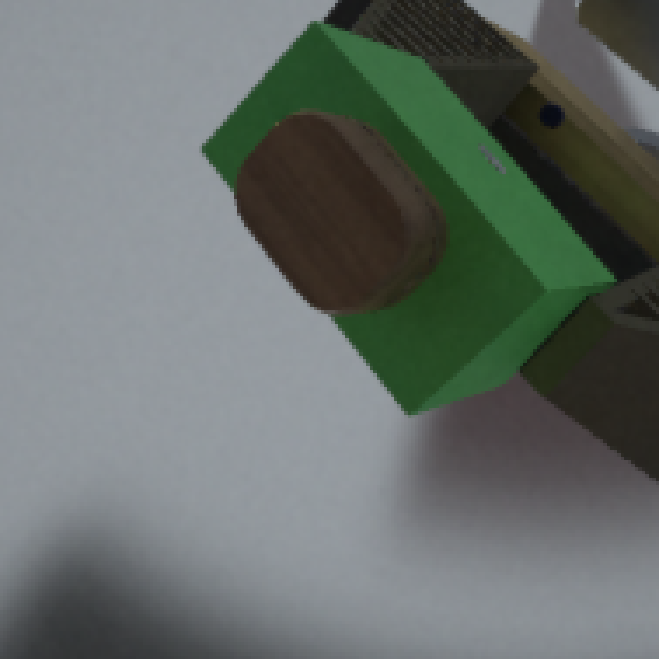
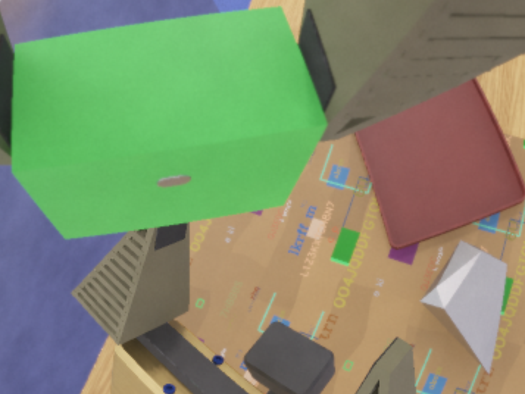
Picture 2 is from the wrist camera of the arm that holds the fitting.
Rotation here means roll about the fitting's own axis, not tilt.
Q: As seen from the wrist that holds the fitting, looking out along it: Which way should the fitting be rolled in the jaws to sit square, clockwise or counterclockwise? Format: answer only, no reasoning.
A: clockwise

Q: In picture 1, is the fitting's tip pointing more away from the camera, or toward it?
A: toward

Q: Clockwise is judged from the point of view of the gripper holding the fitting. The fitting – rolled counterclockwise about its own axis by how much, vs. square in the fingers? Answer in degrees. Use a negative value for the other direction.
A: 5

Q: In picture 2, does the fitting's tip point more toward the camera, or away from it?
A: away

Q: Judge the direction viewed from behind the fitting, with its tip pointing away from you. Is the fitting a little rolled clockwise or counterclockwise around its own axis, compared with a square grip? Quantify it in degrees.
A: 5 degrees counterclockwise
